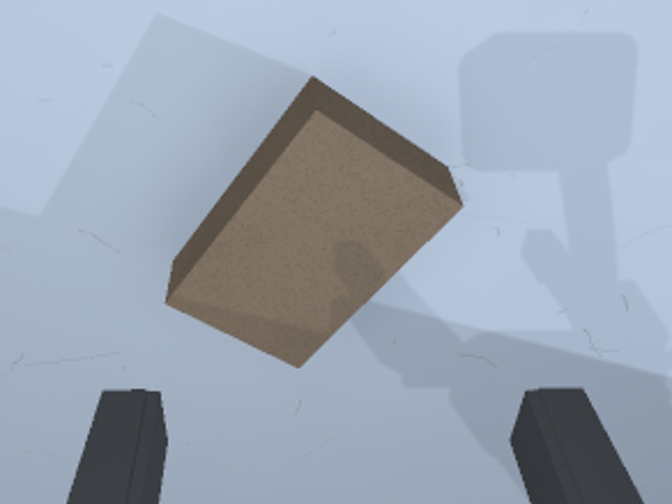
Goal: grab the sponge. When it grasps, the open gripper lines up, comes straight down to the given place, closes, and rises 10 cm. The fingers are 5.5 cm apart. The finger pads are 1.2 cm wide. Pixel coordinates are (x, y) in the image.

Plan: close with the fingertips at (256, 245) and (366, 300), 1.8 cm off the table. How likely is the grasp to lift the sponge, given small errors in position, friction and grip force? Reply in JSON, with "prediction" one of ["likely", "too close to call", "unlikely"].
{"prediction": "unlikely"}
